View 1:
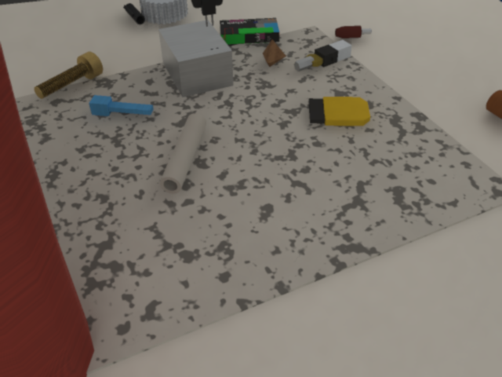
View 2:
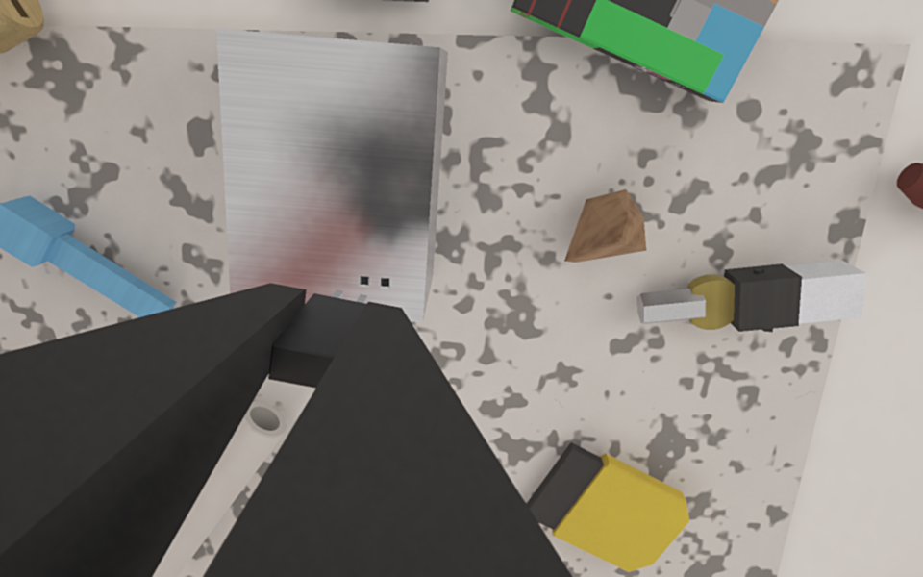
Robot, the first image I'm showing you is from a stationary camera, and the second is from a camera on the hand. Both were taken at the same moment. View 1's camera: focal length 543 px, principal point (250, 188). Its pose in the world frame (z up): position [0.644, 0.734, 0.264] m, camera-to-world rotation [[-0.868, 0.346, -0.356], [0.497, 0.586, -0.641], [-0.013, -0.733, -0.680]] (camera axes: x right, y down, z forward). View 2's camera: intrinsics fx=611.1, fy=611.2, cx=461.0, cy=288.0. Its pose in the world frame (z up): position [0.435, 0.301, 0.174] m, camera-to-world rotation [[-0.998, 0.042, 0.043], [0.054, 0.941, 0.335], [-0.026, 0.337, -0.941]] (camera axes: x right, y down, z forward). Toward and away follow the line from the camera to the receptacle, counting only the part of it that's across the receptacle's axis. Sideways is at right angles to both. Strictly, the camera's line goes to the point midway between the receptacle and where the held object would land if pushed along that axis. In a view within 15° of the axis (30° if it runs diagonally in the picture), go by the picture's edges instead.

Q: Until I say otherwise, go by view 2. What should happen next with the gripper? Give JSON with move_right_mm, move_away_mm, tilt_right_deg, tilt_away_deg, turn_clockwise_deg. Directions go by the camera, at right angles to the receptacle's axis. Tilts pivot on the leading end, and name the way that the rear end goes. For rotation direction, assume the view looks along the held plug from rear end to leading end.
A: {"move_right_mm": 3.1, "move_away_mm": 2.5, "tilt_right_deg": 1, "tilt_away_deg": 2, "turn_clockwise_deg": -7}
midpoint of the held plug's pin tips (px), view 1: (209, 25)
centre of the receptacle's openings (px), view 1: (214, 48)
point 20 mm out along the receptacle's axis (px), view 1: (213, 26)
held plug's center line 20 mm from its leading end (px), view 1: (208, 2)
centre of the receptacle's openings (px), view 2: (374, 282)
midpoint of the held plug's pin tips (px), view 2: (351, 296)
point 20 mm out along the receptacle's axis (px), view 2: (359, 312)
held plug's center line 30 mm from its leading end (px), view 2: (315, 353)
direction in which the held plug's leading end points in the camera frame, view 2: [0.02, -0.30, 0.95]
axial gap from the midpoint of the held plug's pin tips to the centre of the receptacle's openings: 20 mm
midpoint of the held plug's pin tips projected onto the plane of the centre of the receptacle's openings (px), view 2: (367, 267)
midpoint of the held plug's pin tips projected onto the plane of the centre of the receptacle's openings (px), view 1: (211, 47)

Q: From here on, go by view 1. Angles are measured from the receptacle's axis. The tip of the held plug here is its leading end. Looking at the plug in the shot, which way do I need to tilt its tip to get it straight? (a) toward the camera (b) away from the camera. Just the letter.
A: b

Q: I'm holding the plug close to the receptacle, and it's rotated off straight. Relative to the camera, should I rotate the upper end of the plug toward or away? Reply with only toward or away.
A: toward
